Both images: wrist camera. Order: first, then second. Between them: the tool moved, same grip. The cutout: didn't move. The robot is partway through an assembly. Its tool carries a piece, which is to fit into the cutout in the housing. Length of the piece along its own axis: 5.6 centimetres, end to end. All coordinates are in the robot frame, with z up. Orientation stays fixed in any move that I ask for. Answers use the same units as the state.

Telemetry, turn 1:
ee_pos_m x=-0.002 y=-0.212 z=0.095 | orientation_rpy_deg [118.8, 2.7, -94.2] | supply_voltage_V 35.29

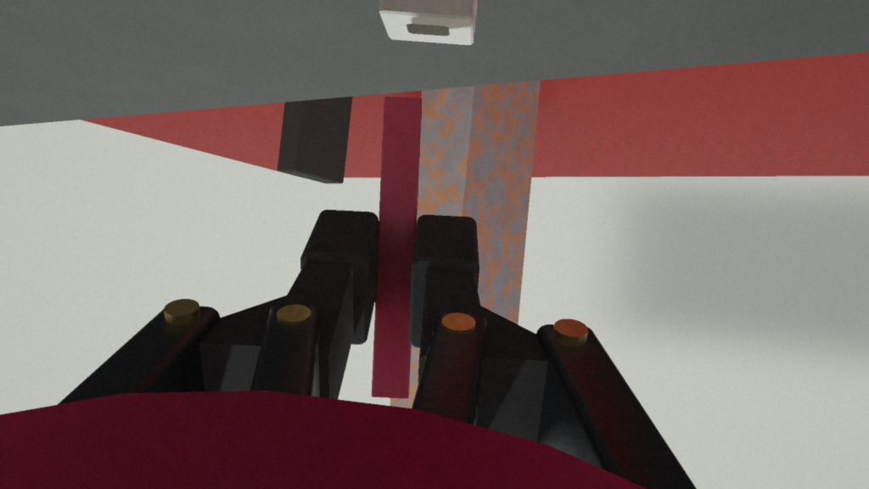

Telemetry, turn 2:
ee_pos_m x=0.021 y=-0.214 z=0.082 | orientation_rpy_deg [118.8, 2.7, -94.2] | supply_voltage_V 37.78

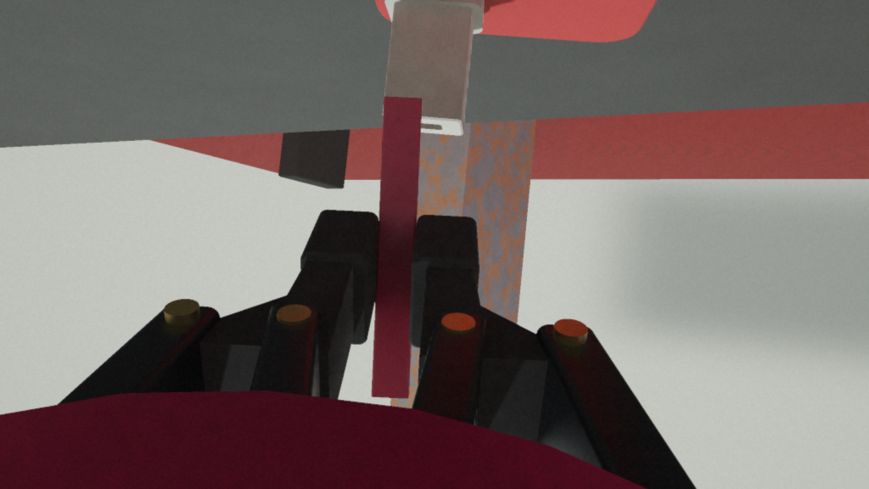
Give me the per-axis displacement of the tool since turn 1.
x=0.023 y=-0.002 z=-0.013
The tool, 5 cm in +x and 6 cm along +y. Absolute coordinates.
x=0.071 y=-0.154 z=0.082
